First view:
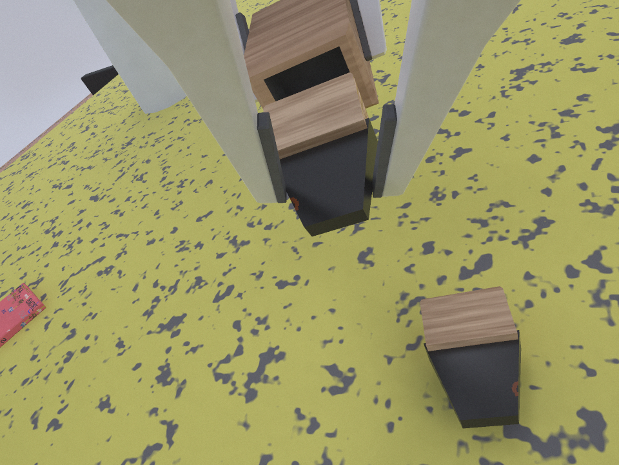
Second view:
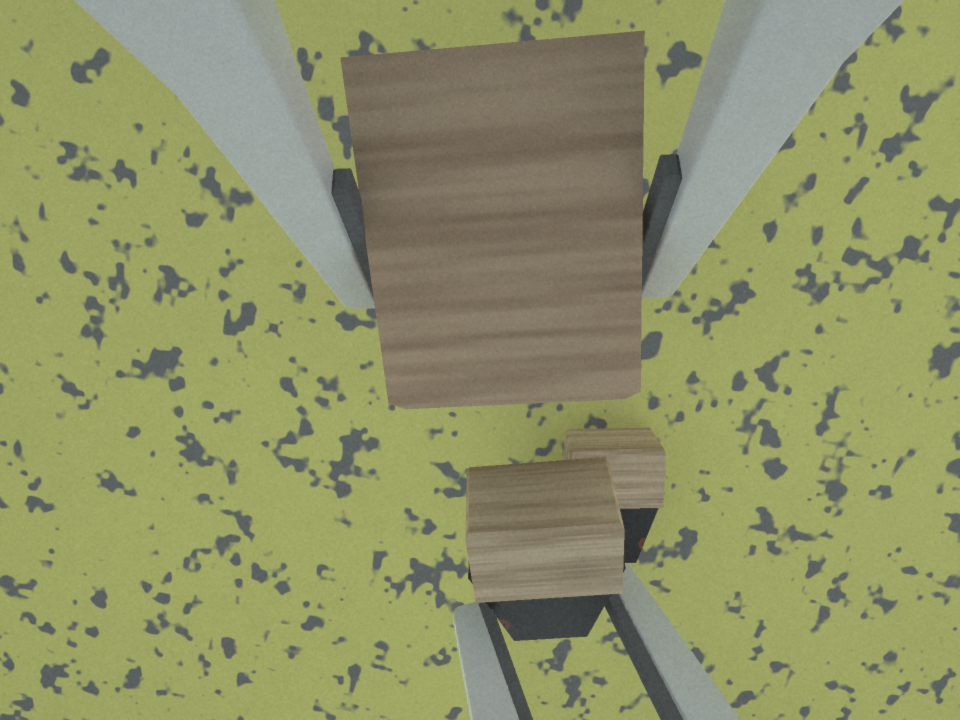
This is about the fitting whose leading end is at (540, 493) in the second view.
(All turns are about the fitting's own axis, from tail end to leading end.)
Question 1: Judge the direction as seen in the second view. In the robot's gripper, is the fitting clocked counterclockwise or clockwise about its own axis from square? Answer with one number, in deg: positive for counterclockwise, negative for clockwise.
-18
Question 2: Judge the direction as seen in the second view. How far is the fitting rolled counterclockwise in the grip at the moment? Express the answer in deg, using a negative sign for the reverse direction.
-18
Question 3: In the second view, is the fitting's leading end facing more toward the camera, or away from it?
Toward
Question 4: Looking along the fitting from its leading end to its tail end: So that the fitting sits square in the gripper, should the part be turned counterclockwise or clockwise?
Counterclockwise
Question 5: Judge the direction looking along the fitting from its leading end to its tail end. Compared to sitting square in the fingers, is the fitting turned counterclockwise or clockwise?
Clockwise
